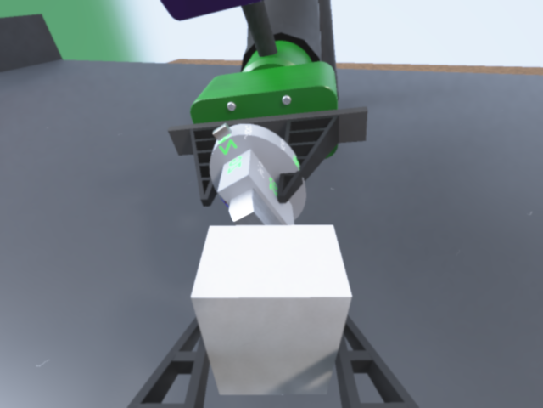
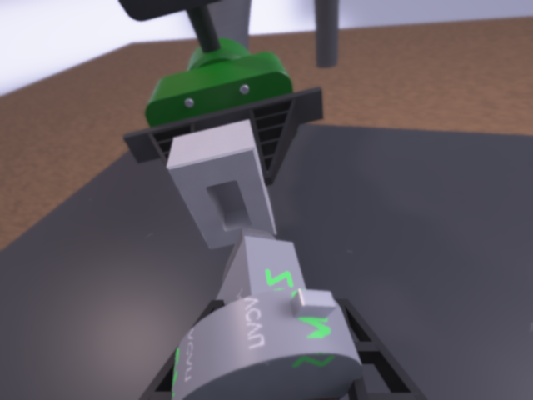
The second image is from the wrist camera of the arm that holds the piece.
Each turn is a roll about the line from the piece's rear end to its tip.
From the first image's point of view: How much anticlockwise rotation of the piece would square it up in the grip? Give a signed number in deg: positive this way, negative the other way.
-23
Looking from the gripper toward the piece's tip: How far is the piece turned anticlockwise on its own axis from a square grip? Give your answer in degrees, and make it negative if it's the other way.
-23
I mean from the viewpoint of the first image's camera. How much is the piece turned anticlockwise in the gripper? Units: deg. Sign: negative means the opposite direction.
23
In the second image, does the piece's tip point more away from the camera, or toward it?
Away
